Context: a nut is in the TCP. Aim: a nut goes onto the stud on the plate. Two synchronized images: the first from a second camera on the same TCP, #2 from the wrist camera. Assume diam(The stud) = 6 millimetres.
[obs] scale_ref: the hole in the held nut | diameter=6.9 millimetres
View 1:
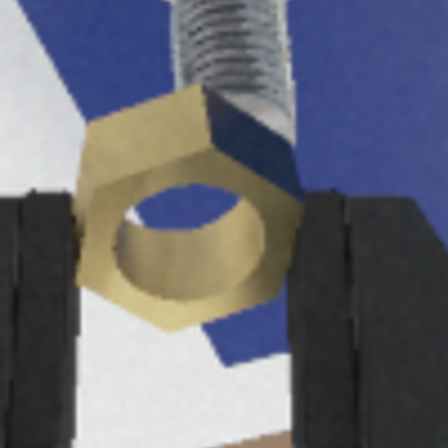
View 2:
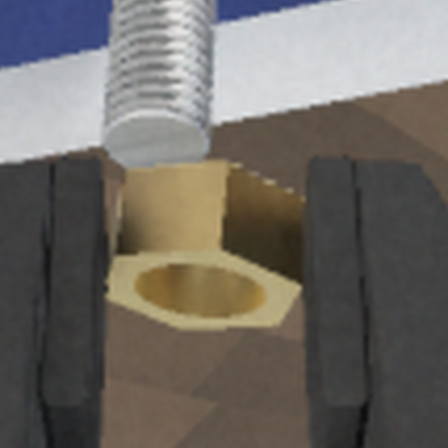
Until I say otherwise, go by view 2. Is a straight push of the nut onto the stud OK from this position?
Not yet. Swing the nut's tail end 3.3 deg right and 7.8 deg to the near side, pivoting on its leading end. Move the nut 3 mm left and 1 mm to the near side. Then push it straight on.
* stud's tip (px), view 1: (237, 138)
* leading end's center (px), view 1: (178, 175)
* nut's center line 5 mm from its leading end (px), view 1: (189, 243)
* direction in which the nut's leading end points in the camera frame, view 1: [-0.10, -0.66, 0.74]
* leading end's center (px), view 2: (209, 204)
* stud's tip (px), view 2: (155, 145)
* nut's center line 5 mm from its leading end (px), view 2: (200, 290)
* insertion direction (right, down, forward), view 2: [0.03, -0.84, 0.54]
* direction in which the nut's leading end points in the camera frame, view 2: [0.10, -0.90, 0.42]
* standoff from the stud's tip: 3 mm
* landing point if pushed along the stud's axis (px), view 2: (211, 155)
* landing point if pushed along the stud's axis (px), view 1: (176, 128)
